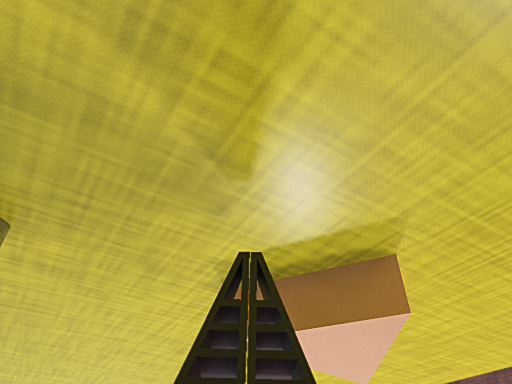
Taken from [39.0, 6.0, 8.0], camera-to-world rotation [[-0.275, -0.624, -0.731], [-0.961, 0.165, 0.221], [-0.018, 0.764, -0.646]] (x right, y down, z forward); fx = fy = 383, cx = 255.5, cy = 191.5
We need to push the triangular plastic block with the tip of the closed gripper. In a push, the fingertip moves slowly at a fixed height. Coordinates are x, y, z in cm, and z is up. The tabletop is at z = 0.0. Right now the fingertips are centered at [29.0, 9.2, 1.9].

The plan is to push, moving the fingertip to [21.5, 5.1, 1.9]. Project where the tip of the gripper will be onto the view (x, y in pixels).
[388, 335]

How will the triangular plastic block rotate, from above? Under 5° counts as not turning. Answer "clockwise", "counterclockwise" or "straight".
clockwise

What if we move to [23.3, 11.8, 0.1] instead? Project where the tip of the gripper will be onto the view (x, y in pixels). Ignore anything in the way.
[231, 292]
